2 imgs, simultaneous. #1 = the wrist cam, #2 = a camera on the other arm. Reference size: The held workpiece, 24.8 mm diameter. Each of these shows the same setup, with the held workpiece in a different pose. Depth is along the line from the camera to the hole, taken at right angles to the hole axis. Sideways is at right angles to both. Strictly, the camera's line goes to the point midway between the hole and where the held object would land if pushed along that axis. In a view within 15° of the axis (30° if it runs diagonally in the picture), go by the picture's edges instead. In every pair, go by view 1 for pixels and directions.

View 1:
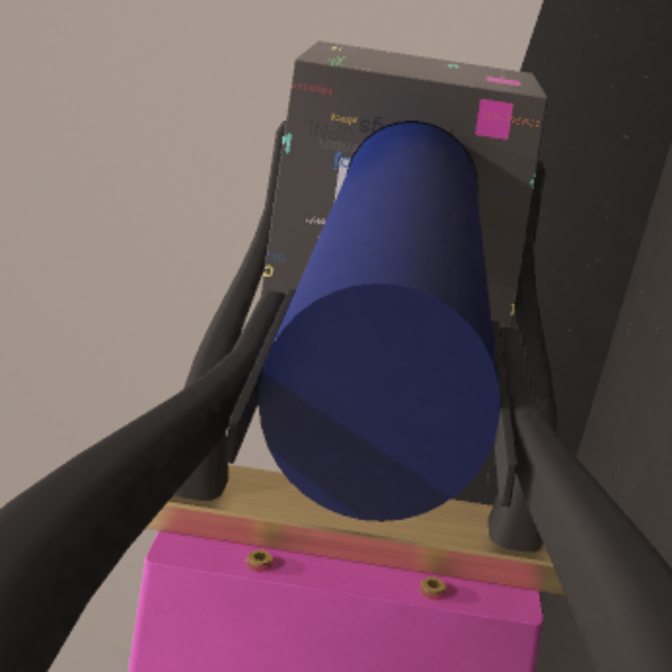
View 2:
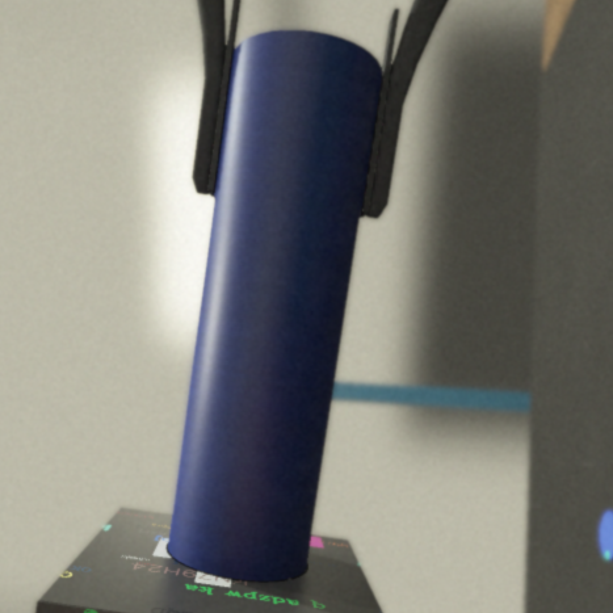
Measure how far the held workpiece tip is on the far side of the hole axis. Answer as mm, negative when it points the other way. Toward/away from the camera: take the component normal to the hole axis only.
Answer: 0
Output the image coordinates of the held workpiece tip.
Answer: (411,187)

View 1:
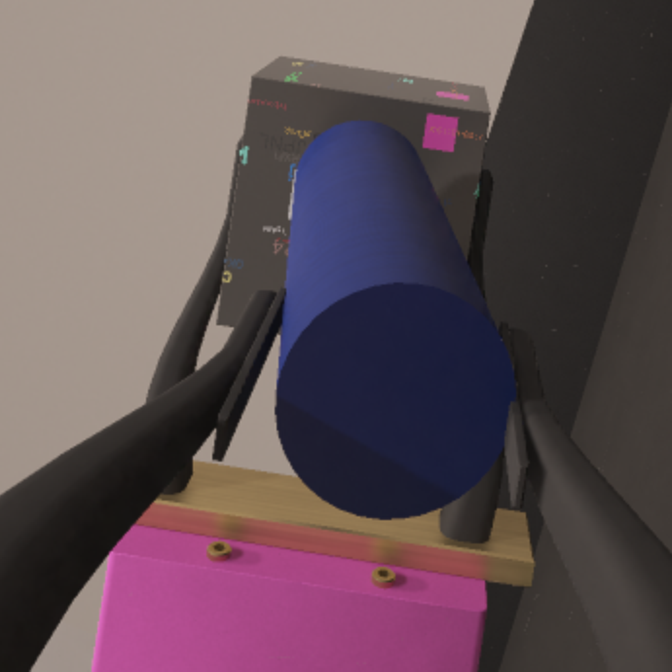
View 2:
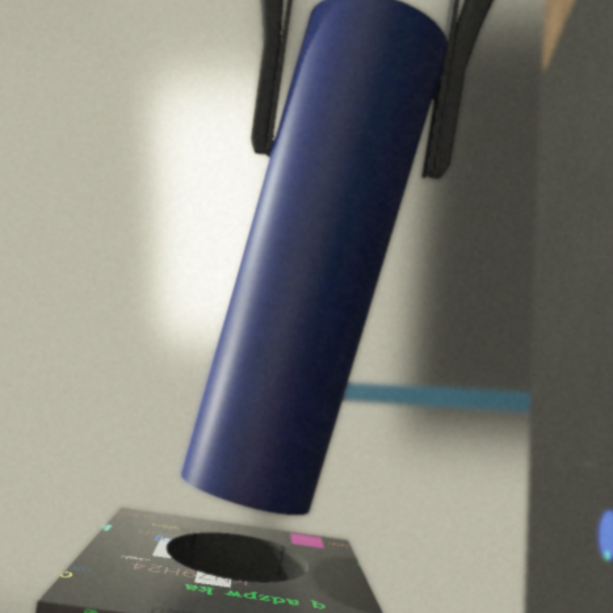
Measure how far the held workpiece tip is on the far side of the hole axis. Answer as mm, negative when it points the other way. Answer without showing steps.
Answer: -5
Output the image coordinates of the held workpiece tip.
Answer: (360,185)

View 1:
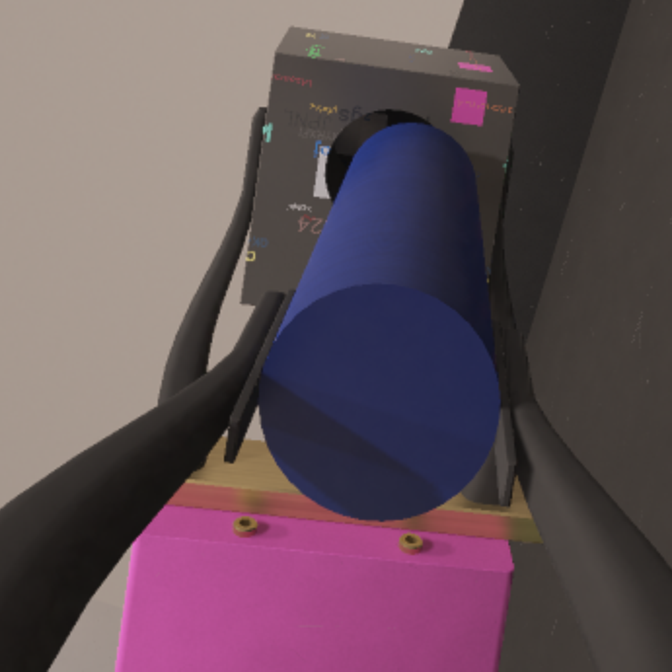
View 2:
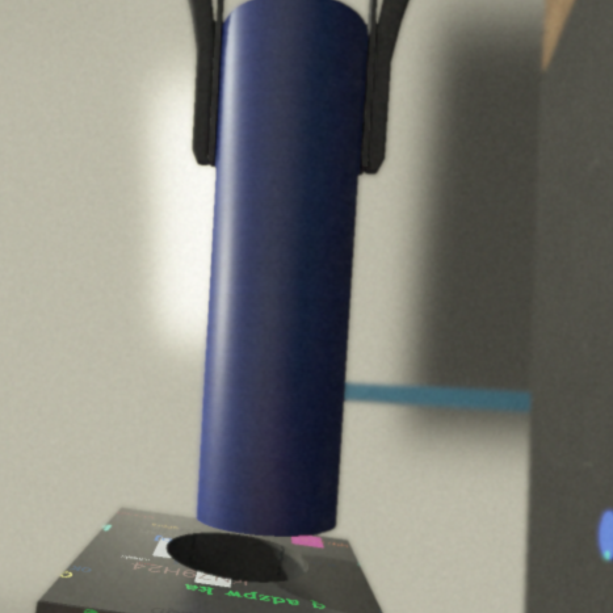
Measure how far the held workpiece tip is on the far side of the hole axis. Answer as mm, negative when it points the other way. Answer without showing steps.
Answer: +1
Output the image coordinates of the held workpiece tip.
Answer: (411,187)

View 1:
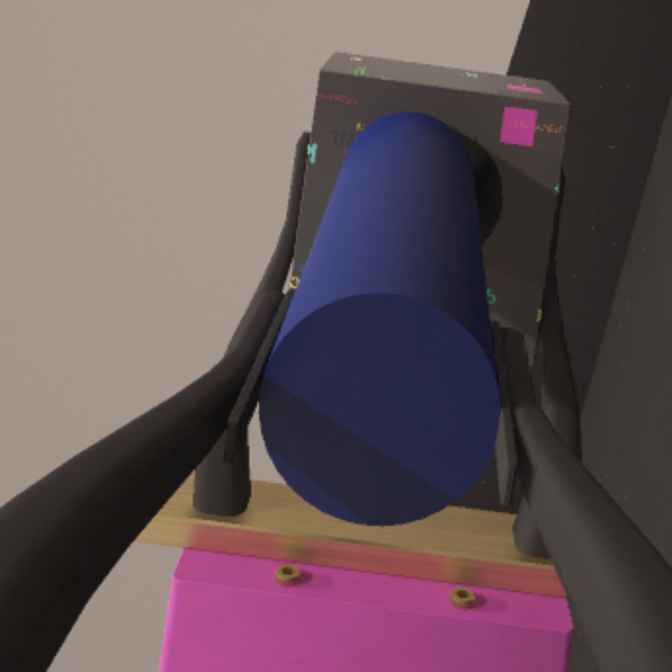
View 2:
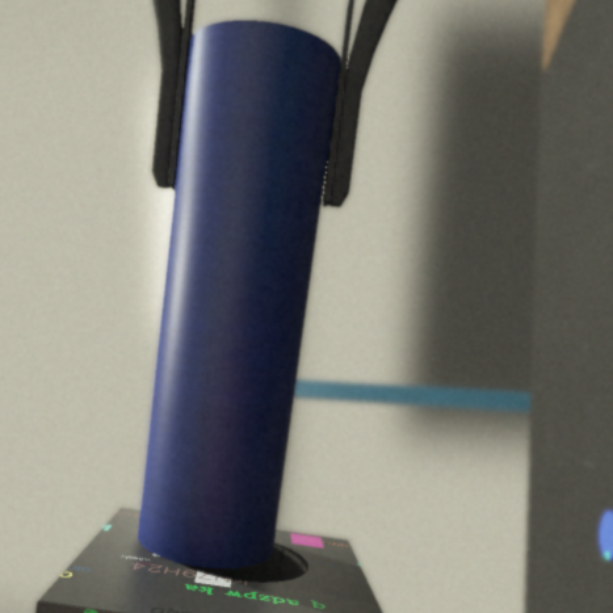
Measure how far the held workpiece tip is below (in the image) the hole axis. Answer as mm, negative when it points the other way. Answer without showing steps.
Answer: -4
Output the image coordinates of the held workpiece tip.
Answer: (408,176)

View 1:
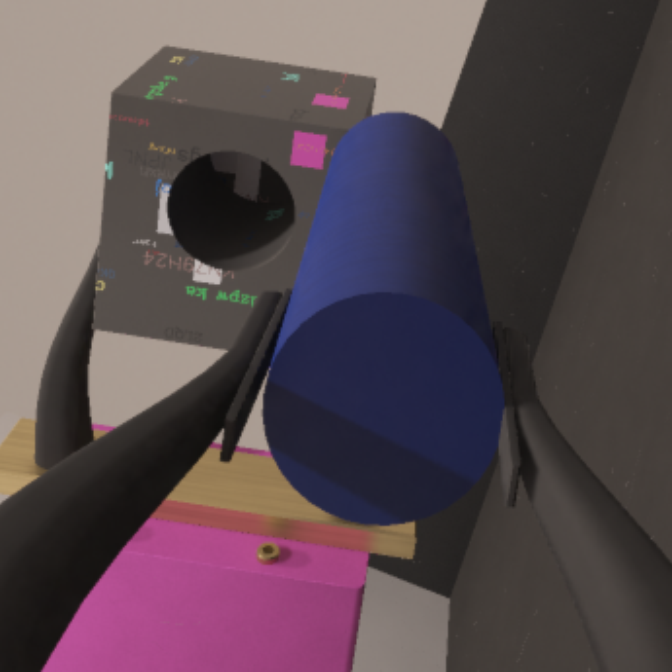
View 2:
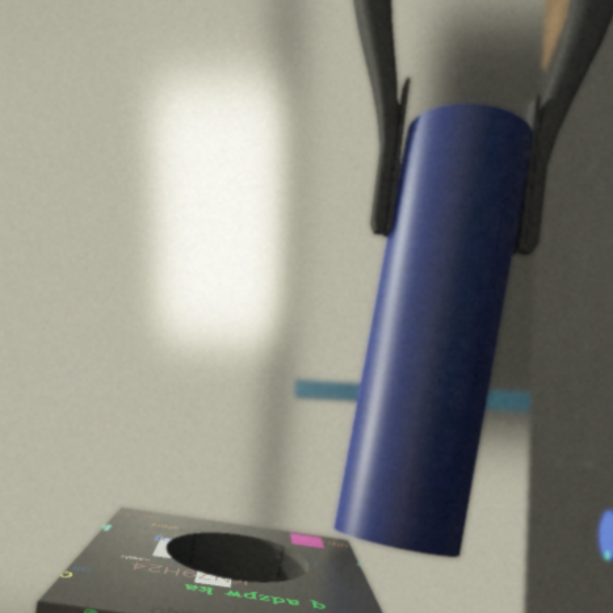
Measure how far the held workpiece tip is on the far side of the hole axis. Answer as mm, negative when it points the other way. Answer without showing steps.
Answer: -20
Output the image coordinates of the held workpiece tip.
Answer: (394,176)

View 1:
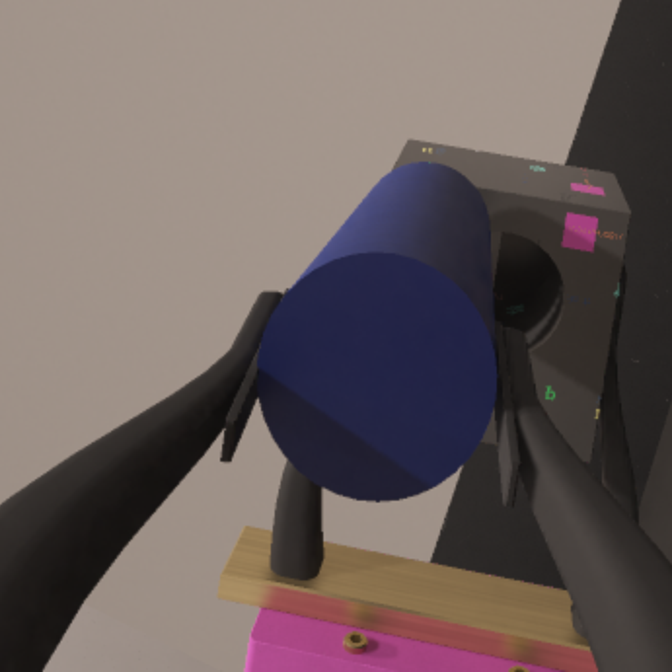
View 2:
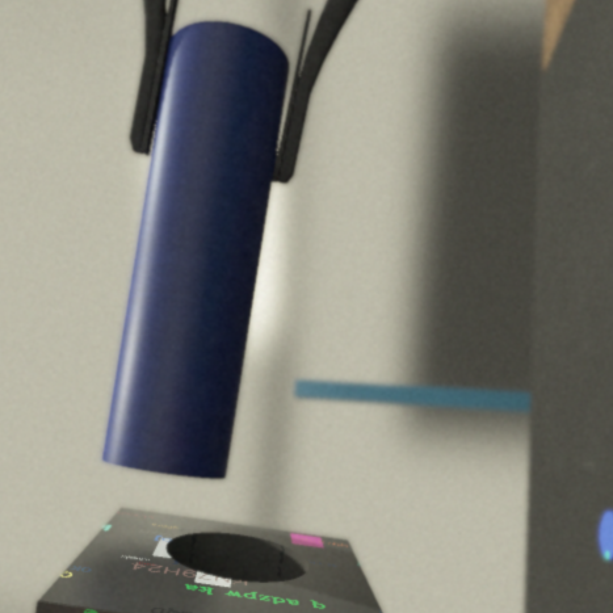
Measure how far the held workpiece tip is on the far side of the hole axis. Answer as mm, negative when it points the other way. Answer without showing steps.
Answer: -14
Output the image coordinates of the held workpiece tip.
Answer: (424,227)
